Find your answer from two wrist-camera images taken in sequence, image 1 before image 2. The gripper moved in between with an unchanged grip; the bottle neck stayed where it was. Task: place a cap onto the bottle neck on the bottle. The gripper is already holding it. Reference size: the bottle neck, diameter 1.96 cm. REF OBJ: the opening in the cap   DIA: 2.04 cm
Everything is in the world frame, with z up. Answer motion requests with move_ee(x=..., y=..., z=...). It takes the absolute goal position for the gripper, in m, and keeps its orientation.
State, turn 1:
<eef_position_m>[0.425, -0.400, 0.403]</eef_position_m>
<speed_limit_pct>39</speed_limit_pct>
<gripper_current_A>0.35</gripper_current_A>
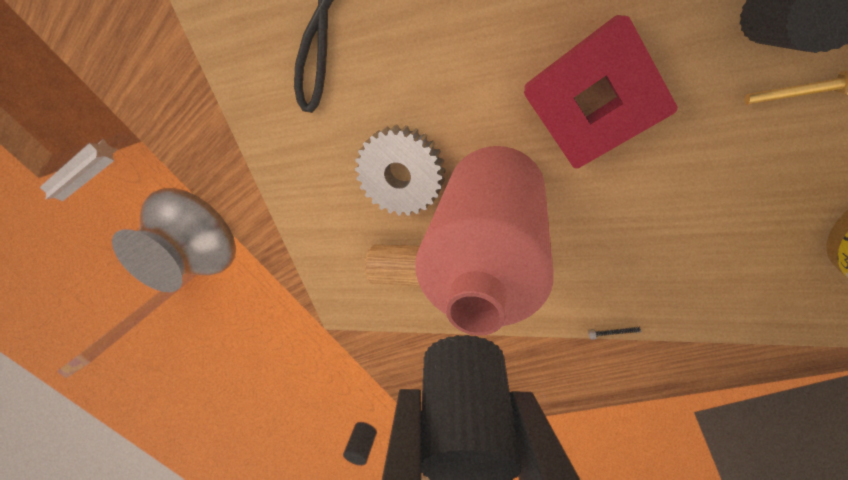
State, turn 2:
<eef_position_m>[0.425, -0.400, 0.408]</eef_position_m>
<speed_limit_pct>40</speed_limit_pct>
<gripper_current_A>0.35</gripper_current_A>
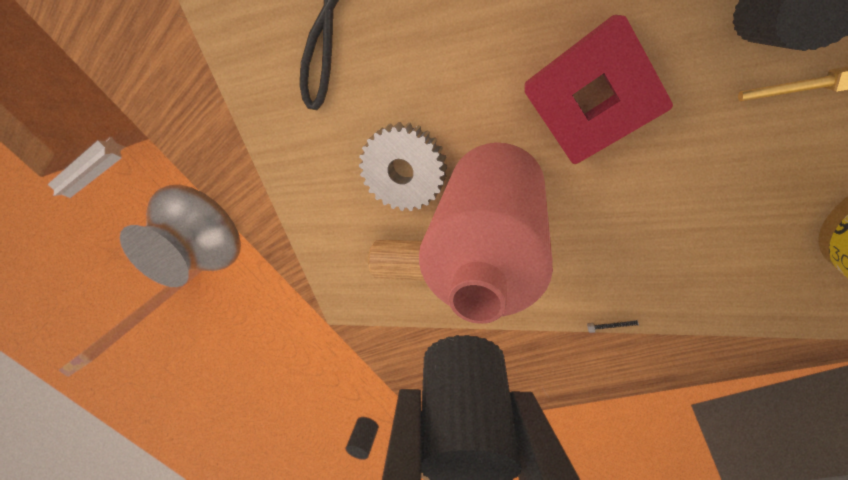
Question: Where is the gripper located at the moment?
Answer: [0.425, -0.400, 0.408]
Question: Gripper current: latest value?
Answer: 0.35 A
